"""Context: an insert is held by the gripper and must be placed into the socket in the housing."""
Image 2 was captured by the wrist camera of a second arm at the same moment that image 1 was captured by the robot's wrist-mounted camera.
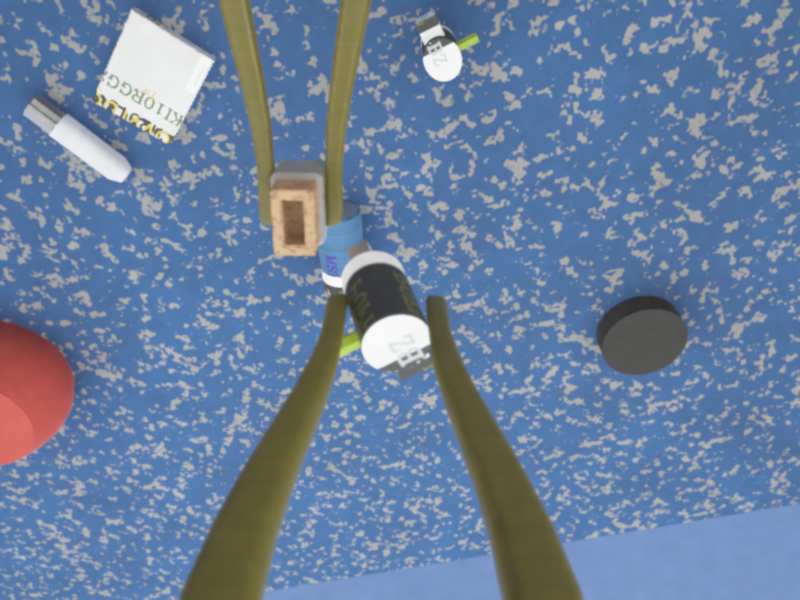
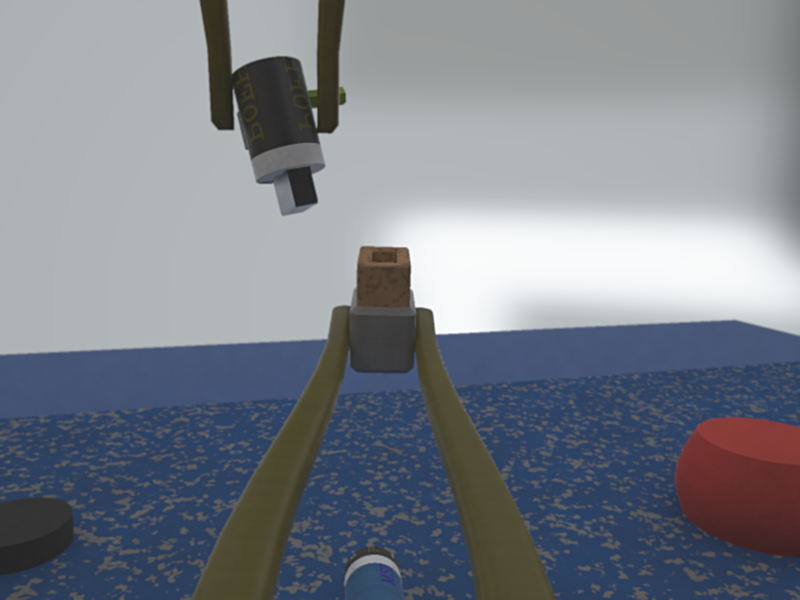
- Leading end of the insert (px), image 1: [366, 259]
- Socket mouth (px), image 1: [293, 223]
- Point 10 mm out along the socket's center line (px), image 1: [288, 237]
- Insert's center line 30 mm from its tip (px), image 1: [393, 334]
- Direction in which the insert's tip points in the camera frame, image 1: [-0.26, -0.65, 0.71]
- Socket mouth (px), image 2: [384, 255]
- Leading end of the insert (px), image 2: [299, 209]
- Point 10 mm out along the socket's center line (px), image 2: [385, 212]
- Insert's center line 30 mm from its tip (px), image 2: [269, 86]
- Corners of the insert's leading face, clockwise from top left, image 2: [282, 216], [295, 207], [317, 203], [303, 212]
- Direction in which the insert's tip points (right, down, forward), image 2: [0.23, 0.97, 0.06]
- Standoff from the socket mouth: 9 mm
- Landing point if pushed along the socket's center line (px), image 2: [300, 246]
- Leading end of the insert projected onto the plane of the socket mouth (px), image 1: [367, 246]

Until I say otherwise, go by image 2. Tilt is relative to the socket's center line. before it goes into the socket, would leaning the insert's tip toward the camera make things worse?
yes

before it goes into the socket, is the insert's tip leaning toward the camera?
yes

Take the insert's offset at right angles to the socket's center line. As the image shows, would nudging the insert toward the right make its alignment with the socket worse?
No

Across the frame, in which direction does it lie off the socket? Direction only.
left

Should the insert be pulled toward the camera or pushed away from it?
pulled

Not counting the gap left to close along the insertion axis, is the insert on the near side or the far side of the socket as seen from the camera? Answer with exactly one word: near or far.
far

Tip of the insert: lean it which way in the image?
Left

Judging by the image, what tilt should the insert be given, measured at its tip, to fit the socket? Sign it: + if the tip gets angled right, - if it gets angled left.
-13.8°

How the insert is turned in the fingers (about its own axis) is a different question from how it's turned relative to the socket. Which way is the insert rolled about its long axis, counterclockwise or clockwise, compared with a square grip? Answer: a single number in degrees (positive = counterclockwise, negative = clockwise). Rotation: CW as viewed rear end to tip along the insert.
23.4

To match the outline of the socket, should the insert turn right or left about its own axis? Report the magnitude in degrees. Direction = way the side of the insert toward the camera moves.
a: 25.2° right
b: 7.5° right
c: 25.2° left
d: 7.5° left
c

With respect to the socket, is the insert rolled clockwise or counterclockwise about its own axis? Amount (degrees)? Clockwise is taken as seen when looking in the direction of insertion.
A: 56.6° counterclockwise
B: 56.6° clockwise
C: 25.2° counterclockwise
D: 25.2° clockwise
C

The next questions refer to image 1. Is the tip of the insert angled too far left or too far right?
Too far left

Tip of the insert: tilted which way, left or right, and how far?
17.5° to the left

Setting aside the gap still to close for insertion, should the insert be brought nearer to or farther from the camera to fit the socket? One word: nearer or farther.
nearer

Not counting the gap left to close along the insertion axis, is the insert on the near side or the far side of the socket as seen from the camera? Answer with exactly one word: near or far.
far
